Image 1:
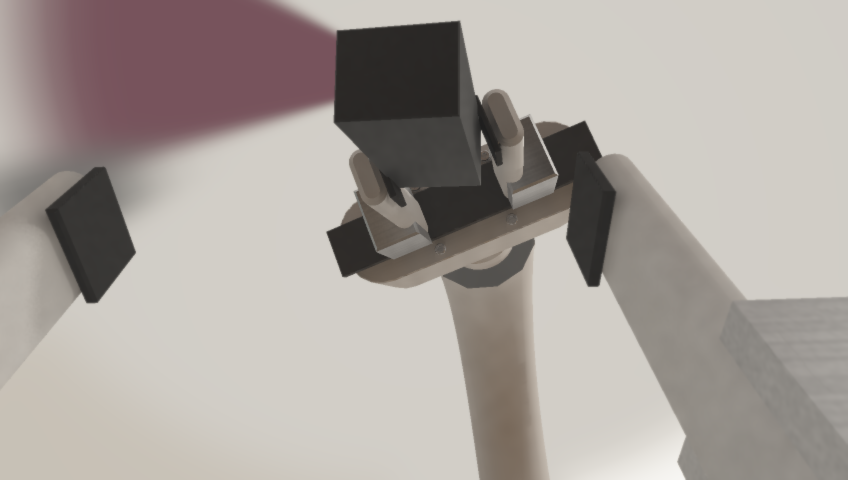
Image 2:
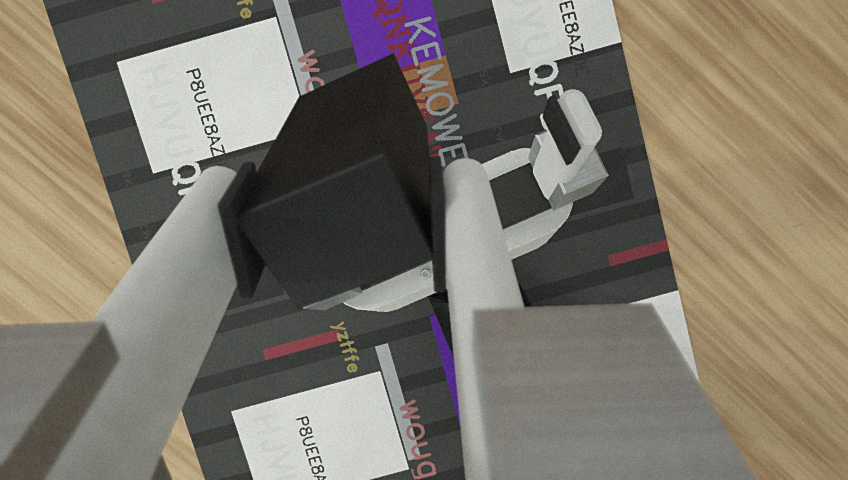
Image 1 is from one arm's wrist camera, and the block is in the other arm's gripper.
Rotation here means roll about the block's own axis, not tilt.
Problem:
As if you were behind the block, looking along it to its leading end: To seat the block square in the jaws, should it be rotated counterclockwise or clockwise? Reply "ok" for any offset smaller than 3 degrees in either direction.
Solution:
clockwise
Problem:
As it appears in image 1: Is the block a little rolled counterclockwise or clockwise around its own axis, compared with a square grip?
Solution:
clockwise
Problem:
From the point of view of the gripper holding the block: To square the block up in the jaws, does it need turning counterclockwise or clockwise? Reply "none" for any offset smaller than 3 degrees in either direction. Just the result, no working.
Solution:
clockwise
